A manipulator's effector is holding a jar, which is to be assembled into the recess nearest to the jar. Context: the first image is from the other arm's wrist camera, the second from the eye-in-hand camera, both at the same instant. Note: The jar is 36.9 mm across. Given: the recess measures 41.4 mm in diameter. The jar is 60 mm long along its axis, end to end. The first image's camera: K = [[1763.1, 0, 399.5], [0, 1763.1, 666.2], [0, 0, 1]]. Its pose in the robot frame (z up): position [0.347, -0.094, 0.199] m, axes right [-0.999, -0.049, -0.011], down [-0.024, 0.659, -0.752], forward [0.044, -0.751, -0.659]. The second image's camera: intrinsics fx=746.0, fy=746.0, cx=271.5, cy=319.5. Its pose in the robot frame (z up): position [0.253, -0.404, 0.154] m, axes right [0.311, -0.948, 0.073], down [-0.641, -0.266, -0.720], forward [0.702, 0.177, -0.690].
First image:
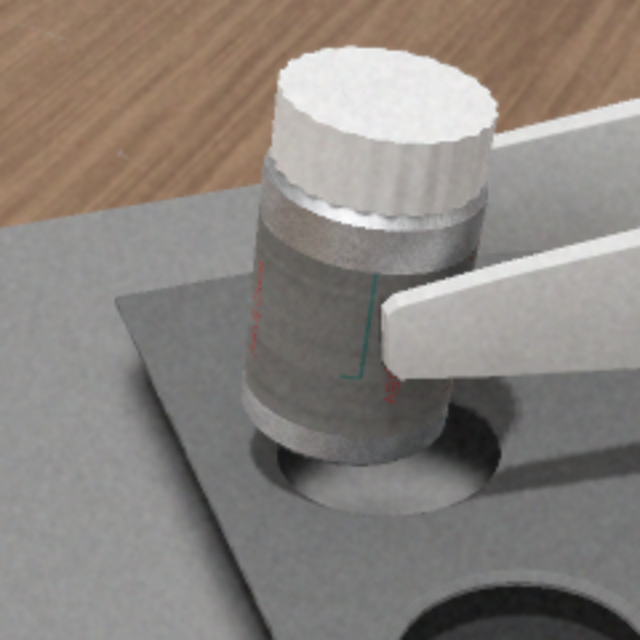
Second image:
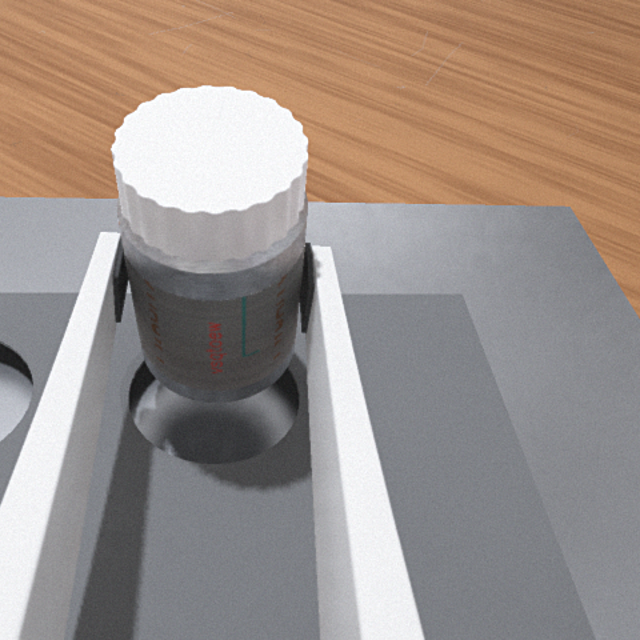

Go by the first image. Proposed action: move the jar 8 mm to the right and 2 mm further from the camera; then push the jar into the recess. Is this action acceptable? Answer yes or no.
No. Swing the jar's back end 9° to the left, pivoting on its leading end. Then make that move, and slide it straight in.
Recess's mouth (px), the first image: x=388, y=444
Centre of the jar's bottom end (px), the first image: x=342, y=412
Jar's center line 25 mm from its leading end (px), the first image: x=360, y=290
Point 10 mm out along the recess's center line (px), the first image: x=388, y=398
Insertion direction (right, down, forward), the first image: [0.01, 0.75, 0.66]
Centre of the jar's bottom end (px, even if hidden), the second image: x=218, y=342
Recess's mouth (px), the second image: x=214, y=390
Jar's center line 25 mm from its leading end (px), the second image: x=216, y=273
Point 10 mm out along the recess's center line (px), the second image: x=215, y=362
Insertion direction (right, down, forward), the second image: [-0.07, 0.72, 0.69]
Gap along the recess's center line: 8 mm
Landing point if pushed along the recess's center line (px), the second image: x=218, y=365
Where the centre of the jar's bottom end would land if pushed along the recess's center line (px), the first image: x=344, y=451
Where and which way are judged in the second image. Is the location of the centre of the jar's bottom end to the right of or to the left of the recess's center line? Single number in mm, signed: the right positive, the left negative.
1
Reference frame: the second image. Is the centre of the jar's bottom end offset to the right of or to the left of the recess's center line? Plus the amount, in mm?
Right, 1 mm
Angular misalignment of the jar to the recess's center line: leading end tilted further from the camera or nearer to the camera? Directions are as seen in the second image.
Further
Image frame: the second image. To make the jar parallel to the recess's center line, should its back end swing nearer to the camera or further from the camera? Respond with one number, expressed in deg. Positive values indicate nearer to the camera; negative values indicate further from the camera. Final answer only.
-8
